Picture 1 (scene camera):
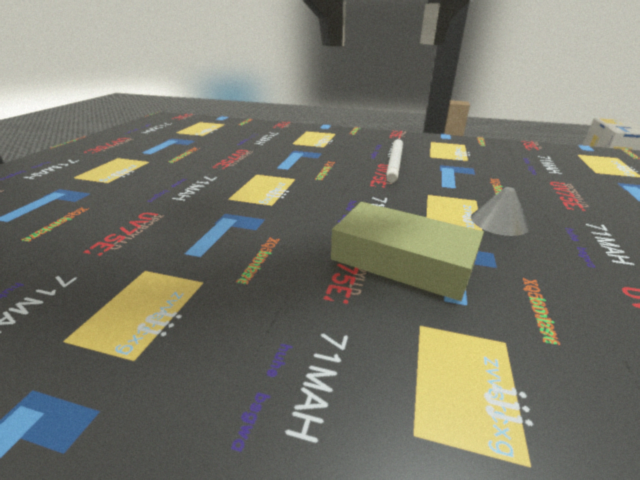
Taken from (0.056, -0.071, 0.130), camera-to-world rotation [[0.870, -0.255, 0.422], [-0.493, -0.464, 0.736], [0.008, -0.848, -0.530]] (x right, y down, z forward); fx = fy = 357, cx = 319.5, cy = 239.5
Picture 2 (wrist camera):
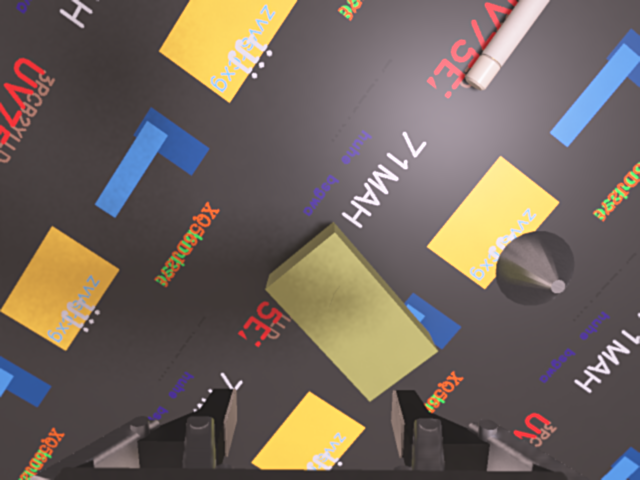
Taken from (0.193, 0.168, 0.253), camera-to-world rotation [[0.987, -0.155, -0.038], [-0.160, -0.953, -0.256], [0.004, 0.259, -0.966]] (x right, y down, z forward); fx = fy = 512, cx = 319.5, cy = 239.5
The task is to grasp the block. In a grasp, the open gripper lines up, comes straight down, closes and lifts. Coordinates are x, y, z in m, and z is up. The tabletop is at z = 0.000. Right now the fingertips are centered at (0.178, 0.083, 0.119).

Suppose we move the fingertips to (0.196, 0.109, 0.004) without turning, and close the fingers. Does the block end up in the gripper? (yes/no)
no

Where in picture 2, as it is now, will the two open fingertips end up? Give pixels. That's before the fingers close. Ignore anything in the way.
(296, 221) and (388, 222)

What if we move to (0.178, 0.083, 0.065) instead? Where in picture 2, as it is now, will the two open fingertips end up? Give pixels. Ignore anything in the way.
(257, 326) and (372, 327)

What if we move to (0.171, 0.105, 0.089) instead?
(214, 300) and (348, 302)

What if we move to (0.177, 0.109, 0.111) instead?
(216, 312) and (370, 314)
